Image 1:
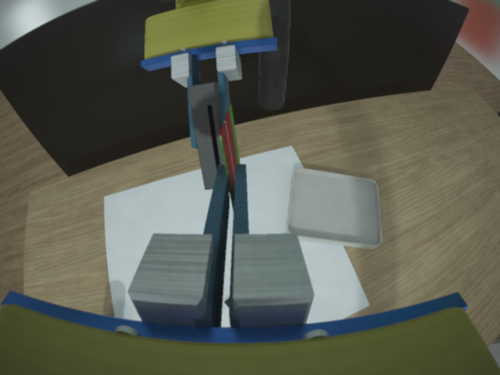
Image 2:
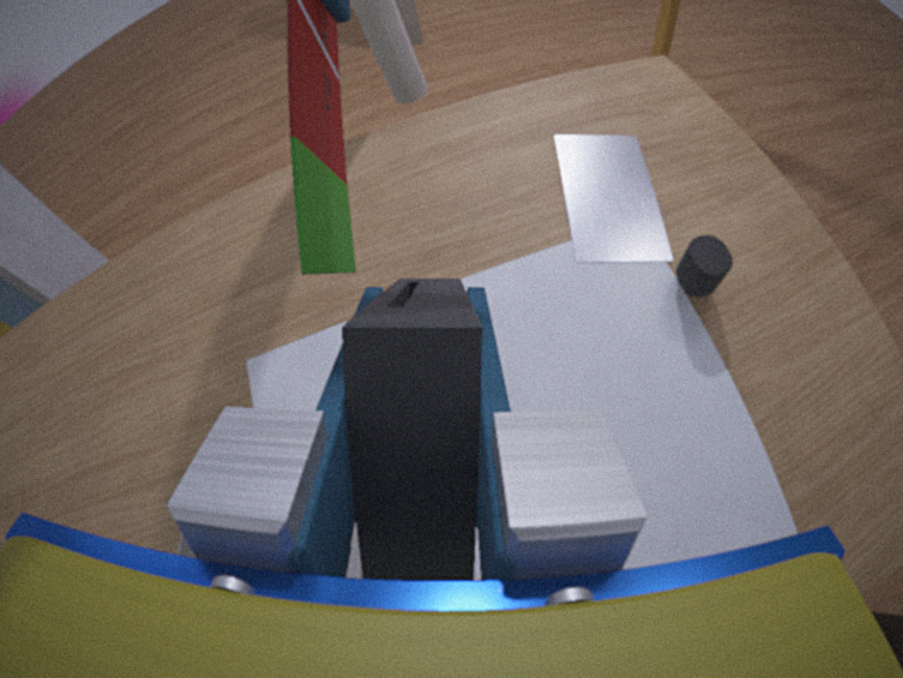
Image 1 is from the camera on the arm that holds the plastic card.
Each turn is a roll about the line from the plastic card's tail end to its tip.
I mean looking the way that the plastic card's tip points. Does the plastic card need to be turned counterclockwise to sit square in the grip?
No
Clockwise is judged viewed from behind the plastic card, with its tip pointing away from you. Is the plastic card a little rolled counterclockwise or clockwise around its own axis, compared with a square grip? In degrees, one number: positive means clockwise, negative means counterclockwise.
-8
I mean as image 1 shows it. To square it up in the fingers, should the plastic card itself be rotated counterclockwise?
No
